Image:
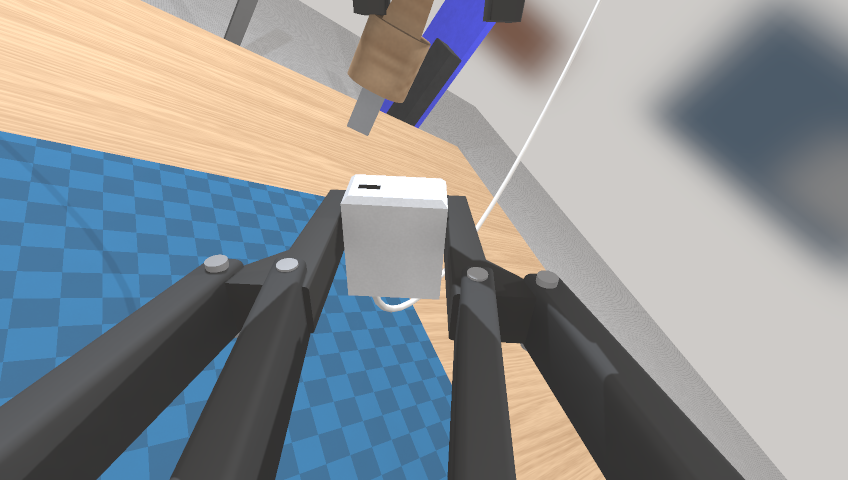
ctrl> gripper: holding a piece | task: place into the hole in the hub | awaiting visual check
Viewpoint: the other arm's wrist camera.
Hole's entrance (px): x=369, y=186
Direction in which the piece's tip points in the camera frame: [-0.46, 0.73, 0.50]
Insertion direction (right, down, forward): [-0.04, 0.83, 0.56]
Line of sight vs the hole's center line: 64°
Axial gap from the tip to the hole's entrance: 17 mm
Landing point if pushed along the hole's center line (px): x=360, y=186

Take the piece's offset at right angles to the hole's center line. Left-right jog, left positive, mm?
-3 mm

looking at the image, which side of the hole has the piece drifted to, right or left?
left

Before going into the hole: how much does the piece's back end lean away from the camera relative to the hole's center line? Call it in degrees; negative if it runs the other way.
-4

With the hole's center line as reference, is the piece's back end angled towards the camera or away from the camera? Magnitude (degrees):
4° towards

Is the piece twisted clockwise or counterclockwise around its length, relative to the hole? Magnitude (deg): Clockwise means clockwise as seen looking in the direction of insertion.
3° counterclockwise

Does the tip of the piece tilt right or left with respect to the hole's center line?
Left

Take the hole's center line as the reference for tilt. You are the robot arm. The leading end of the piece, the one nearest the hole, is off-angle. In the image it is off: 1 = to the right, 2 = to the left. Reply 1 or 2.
2
